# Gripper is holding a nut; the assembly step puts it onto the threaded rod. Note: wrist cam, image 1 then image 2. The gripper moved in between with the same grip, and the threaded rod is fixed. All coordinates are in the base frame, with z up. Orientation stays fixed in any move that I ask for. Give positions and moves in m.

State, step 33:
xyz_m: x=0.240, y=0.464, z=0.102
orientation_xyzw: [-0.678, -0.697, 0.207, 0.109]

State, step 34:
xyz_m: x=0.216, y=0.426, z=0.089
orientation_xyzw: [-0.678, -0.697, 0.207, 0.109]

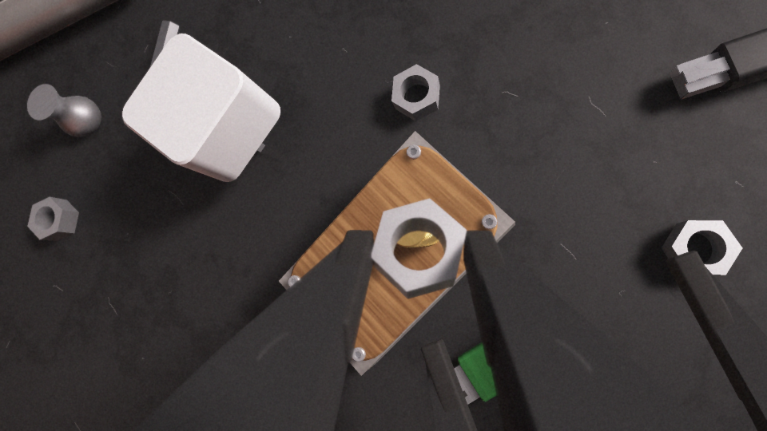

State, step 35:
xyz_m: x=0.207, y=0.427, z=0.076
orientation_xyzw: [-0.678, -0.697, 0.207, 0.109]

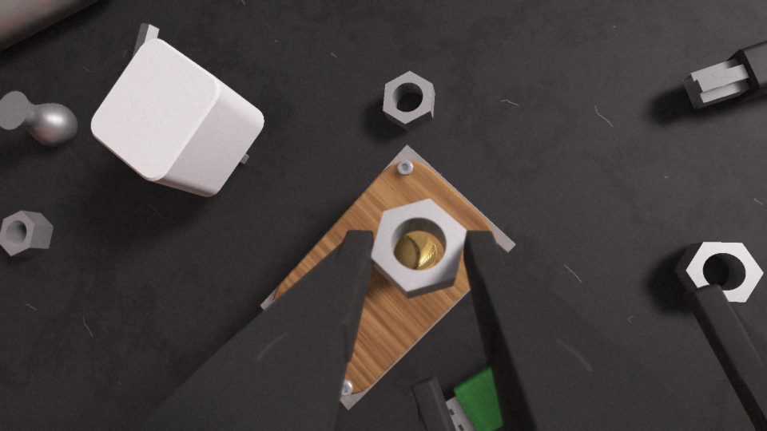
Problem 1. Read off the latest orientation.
[-0.678, -0.697, 0.207, 0.109]
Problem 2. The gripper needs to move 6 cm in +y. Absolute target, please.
x=0.207, y=0.487, z=0.076
